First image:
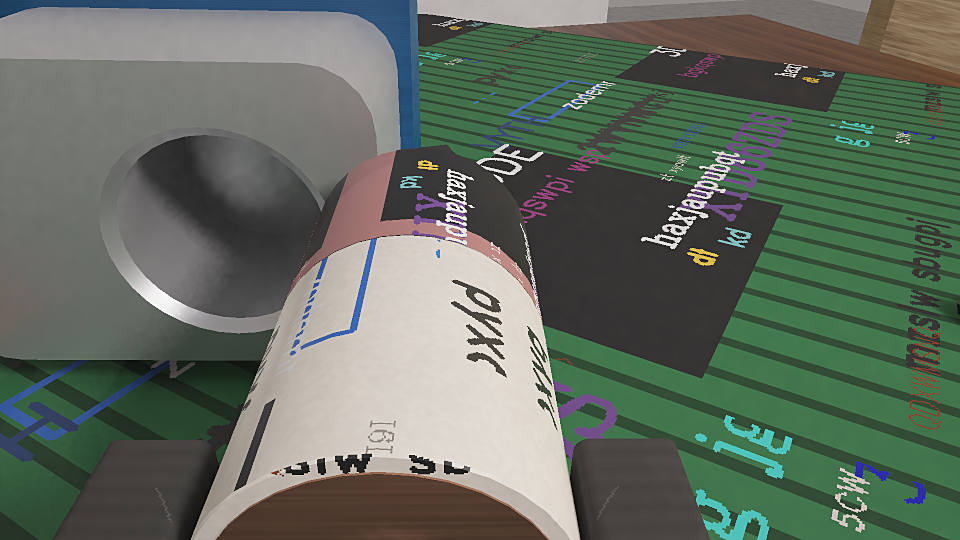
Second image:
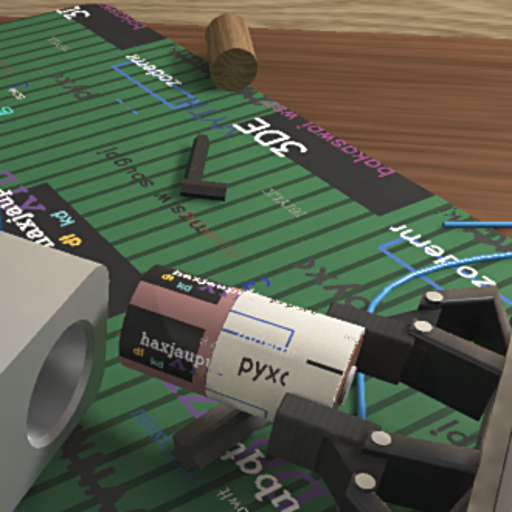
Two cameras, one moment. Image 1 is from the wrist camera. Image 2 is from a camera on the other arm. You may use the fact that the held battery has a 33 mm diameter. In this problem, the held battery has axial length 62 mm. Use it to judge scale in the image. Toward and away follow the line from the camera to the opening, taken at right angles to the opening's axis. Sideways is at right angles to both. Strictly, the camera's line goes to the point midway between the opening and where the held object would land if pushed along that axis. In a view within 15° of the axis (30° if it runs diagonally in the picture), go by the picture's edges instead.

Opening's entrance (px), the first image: [220, 239]
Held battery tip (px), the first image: [422, 246]
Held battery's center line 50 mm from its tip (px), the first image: [397, 496]
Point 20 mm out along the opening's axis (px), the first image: [178, 304]
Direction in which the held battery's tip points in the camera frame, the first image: [-0.02, -0.51, 0.86]
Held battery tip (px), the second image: [141, 315]
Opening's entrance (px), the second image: [62, 384]
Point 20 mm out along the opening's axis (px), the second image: [125, 410]
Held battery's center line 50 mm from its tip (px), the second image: [304, 371]
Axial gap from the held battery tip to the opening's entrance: 0.008 m
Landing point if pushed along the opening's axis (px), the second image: [118, 307]
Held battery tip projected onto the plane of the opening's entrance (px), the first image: [425, 223]
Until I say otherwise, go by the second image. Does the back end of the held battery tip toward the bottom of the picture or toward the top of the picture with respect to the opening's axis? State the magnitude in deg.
Up, 0.5°
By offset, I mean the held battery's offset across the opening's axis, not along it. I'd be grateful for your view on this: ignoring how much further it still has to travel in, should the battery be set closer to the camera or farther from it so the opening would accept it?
closer
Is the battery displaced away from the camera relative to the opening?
Yes
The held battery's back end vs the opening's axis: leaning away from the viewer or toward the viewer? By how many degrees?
0.0°
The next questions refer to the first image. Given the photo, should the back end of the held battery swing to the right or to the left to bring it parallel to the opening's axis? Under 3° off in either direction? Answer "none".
none
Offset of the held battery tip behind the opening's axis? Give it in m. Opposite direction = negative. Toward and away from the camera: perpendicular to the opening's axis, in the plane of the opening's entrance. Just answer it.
-0.017
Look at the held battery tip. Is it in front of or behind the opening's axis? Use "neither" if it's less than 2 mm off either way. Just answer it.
In front
